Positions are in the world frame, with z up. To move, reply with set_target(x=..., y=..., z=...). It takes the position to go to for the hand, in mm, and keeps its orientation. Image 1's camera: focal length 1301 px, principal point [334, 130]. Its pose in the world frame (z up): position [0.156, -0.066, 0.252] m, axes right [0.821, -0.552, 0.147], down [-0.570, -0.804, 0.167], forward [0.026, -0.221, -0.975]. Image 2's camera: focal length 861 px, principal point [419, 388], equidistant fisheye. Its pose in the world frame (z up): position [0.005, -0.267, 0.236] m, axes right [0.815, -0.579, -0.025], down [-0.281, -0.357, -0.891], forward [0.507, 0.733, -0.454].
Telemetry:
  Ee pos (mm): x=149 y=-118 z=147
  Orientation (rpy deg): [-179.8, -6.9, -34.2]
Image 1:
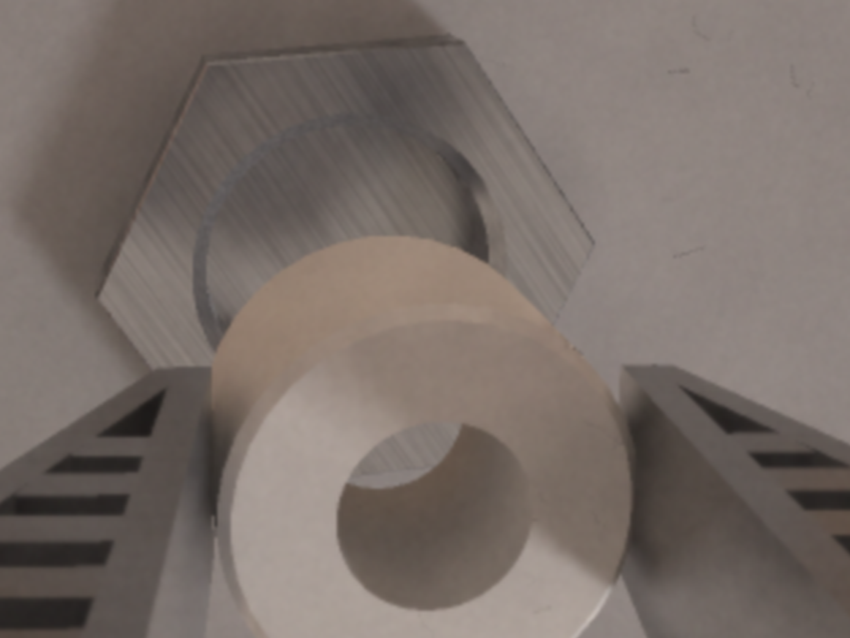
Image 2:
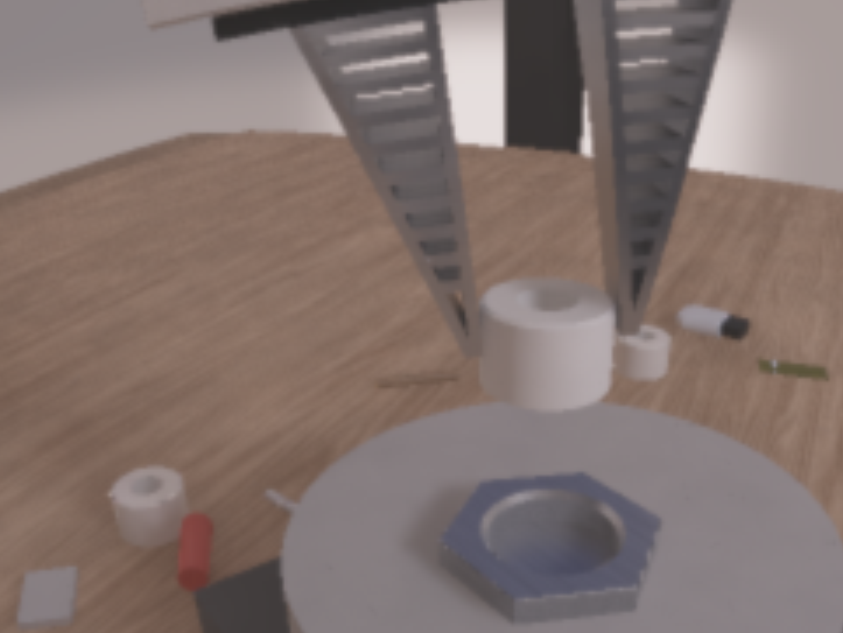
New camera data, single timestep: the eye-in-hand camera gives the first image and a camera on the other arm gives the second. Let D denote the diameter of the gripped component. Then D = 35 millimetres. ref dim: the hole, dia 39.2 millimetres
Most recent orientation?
[-179.8, -6.9, -34.2]

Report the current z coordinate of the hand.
147

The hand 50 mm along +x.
set_target(x=199, y=-118, z=147)
